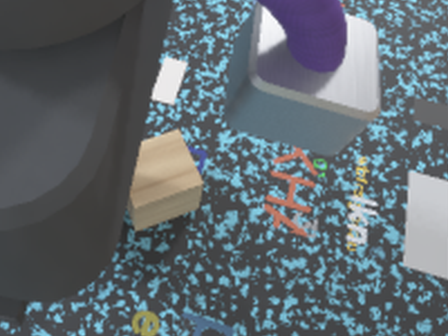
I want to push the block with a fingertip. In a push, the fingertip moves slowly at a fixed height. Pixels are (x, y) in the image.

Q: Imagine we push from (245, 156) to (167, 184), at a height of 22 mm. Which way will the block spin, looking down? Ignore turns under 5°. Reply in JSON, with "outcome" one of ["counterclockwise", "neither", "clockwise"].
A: {"outcome": "clockwise"}

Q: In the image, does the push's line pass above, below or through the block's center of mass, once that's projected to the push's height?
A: Below it

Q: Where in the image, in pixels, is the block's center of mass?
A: (157, 180)

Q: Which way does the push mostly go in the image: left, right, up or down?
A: left
